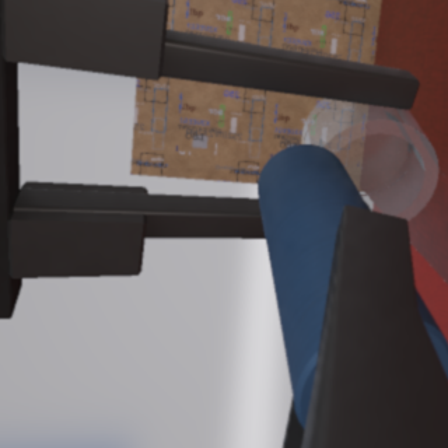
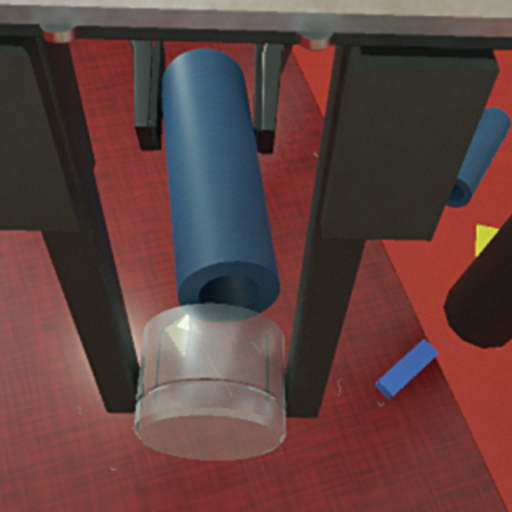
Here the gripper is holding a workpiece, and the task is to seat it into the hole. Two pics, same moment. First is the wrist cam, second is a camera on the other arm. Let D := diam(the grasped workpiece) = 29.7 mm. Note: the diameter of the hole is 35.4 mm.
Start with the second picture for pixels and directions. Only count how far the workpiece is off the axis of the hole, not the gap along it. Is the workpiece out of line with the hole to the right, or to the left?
right
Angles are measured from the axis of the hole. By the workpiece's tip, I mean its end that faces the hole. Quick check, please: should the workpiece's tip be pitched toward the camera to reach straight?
No
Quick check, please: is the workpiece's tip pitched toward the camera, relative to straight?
Yes
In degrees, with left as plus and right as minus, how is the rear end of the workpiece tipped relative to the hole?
+7°
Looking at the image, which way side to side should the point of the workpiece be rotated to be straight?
Left
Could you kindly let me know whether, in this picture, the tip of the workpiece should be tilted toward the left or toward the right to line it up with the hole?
The tip should be tilted toward the left.
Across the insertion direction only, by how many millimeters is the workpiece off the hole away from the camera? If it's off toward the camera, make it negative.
-25 mm
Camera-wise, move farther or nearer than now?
Farther
